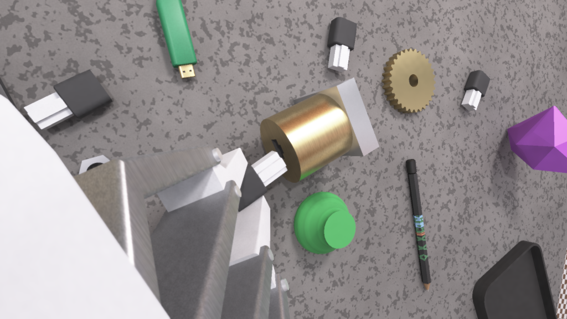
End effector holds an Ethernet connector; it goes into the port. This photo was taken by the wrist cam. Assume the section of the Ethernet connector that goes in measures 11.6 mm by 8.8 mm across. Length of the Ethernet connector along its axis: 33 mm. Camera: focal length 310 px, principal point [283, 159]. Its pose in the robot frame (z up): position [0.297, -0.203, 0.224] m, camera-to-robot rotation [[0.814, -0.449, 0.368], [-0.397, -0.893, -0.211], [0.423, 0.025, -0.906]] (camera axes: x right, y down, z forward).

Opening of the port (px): [277, 149]
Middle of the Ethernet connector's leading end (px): [280, 160]
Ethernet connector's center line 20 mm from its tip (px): [249, 182]
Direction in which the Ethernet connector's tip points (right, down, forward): [0.79, -0.57, 0.24]
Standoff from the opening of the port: 5 mm
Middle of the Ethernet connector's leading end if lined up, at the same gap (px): [270, 153]
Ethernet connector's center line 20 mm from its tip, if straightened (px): [247, 178]
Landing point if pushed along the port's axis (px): [287, 156]
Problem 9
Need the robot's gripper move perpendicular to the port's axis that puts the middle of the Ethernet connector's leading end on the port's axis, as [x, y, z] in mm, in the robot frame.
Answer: [0.0, 4.1, -8.6]
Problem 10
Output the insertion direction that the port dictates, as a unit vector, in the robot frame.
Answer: [1.00, 0.00, 0.00]
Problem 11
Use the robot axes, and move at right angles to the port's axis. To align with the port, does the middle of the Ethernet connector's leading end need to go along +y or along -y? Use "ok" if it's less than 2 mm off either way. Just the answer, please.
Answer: +y
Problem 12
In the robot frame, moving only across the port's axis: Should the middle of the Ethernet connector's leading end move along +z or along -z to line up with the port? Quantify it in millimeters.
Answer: -z, 9 mm
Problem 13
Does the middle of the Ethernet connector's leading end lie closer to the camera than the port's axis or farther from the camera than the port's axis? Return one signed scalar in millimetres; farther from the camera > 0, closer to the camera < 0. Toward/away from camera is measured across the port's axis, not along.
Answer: -8
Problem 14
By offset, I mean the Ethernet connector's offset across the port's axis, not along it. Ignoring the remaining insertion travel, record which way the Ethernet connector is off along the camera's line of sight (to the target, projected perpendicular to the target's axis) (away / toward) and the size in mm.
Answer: Toward, 8 mm
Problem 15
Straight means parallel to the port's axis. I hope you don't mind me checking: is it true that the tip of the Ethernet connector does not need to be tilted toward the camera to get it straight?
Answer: Yes
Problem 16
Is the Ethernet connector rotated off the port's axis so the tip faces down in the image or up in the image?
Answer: Up
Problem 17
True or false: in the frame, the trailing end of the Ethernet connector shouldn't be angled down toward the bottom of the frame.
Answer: True
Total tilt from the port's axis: 10°
